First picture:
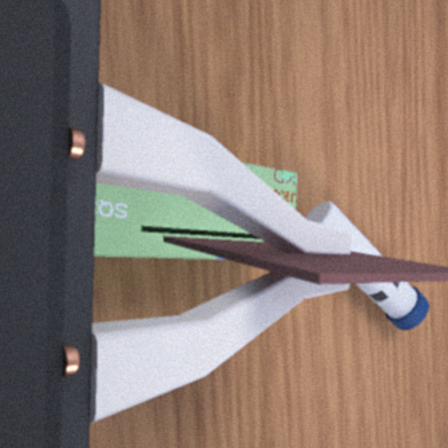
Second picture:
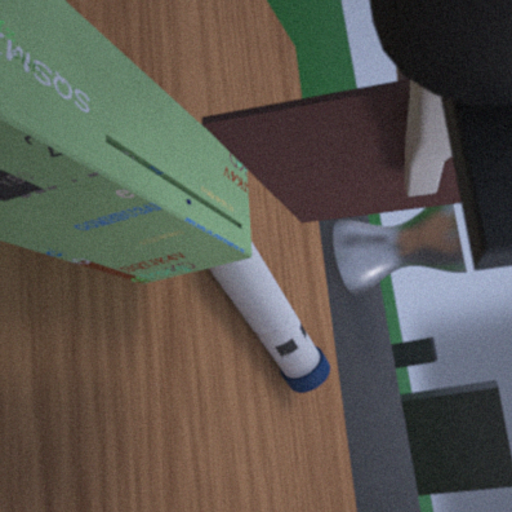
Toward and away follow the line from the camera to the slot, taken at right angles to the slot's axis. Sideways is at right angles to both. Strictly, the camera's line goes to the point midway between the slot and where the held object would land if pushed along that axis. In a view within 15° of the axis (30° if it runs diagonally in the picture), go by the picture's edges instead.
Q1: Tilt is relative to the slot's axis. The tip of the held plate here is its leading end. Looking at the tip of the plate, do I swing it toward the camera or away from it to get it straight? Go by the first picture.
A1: Away

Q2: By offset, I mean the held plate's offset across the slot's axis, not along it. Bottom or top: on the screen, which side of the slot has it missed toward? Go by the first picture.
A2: bottom

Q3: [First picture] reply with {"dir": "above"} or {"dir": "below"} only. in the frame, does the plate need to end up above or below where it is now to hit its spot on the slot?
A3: {"dir": "above"}

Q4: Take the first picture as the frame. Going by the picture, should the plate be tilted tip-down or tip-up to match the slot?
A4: tip-down

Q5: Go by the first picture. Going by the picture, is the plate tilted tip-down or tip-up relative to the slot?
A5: tip-up
